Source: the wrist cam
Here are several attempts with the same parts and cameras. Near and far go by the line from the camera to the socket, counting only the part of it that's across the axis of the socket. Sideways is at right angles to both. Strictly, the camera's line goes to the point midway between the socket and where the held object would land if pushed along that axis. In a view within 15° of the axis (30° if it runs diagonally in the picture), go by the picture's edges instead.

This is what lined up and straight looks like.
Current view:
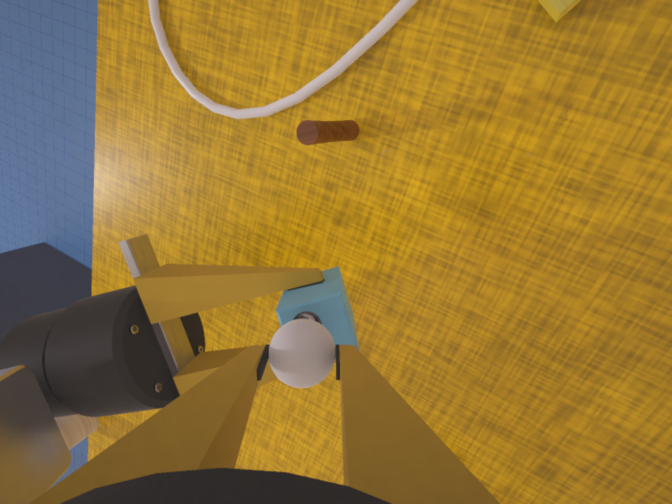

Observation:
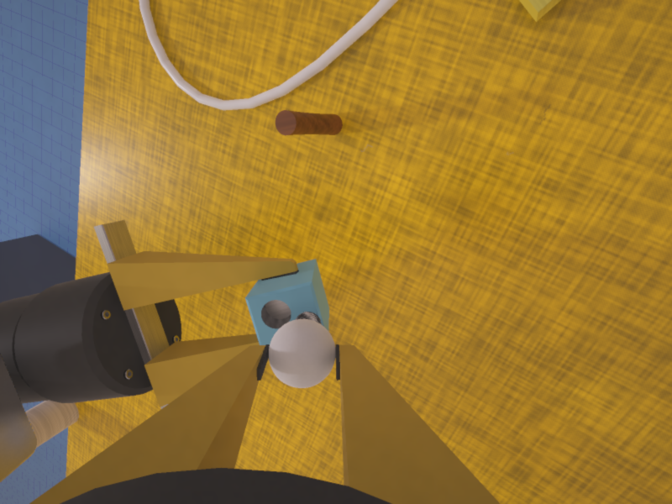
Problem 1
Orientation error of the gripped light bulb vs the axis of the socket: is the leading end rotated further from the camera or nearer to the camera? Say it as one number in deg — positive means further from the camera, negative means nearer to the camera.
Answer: -3

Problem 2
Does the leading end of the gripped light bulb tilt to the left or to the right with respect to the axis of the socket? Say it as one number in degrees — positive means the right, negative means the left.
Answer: 1

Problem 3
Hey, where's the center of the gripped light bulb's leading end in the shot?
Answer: (308, 323)

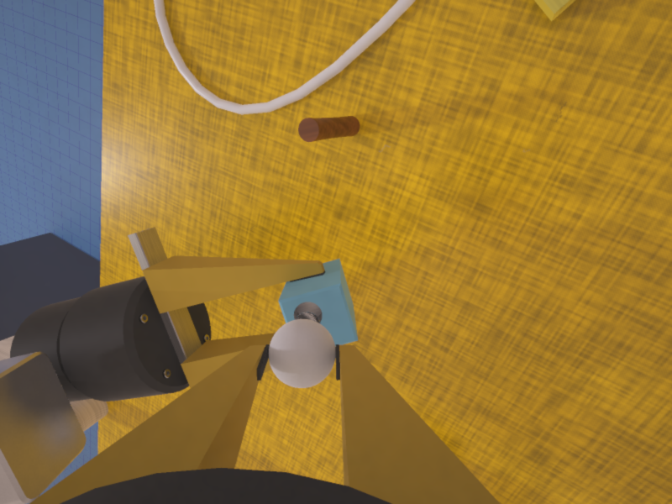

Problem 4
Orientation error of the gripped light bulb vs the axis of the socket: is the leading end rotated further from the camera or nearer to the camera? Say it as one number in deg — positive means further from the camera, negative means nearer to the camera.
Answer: 0

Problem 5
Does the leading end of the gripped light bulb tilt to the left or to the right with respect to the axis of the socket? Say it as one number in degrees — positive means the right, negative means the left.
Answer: 0

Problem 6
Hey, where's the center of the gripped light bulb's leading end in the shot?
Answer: (307, 324)

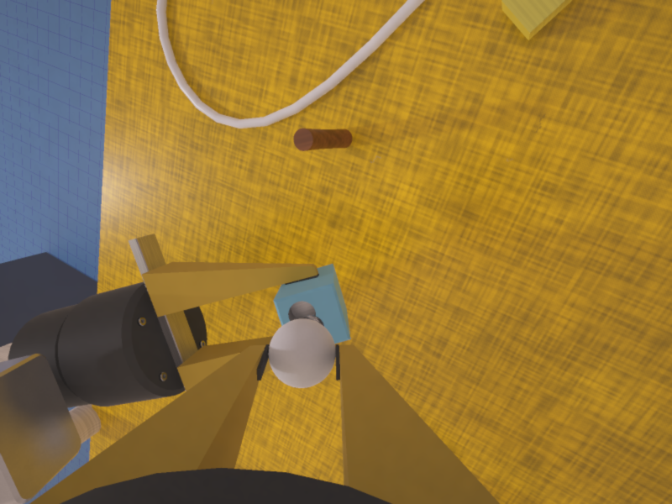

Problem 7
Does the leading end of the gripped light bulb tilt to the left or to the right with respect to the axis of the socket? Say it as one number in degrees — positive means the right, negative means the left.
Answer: 4

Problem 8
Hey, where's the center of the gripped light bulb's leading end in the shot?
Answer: (311, 327)

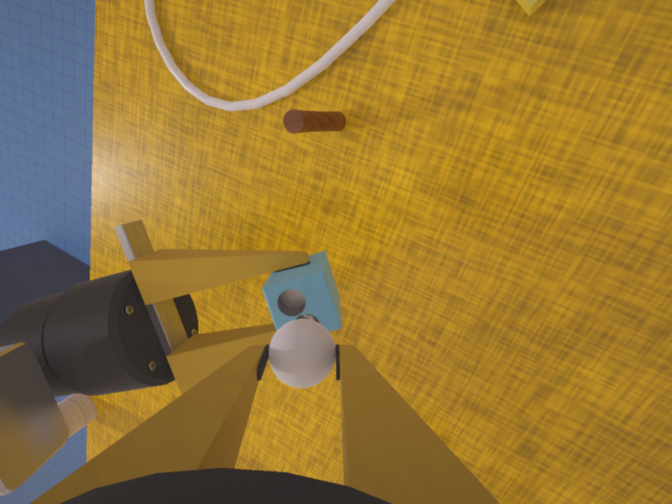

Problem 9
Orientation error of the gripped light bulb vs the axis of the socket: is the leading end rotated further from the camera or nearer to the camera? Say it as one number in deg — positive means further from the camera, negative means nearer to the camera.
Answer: 0

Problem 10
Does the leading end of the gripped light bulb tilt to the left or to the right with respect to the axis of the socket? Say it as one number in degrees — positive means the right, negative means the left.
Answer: 0

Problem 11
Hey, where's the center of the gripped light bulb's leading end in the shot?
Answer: (306, 326)

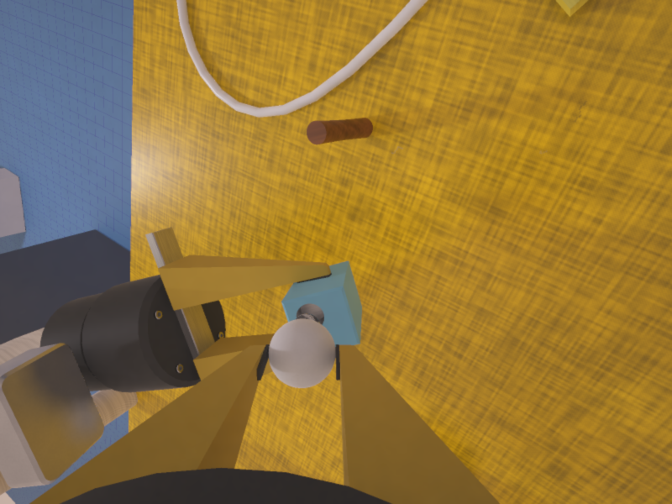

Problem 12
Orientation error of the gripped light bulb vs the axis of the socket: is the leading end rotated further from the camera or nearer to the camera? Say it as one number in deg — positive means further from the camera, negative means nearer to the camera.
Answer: 3

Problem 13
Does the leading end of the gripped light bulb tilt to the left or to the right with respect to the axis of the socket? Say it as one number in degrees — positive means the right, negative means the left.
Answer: -5

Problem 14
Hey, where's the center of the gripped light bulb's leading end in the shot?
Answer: (306, 325)

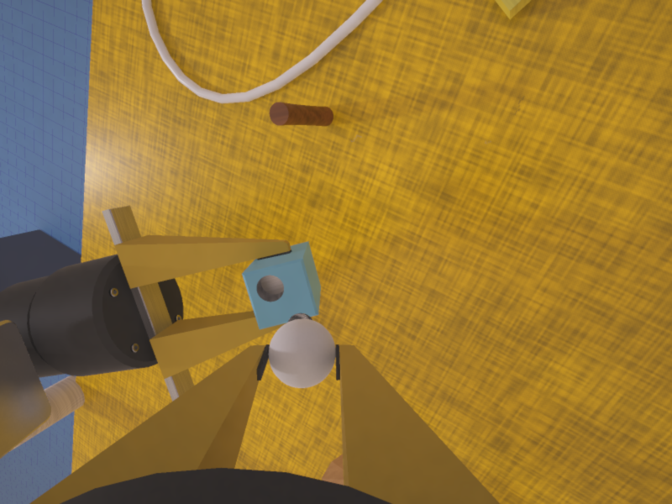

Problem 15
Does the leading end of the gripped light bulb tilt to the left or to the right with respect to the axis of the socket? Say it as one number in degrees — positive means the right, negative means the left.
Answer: -6

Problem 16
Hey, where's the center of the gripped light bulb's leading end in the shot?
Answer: (300, 325)

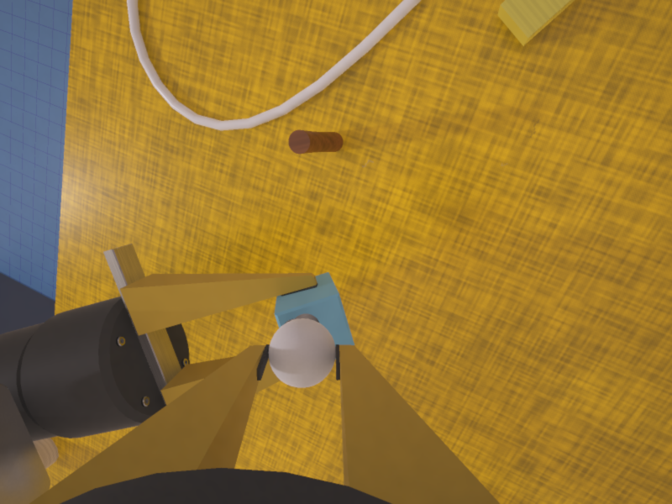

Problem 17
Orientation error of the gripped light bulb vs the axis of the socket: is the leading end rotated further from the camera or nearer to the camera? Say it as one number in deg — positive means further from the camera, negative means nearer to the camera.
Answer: 2

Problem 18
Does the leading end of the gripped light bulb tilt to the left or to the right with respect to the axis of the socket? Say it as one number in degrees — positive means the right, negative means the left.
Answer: -6

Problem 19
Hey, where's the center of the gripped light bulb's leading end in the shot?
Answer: (294, 331)
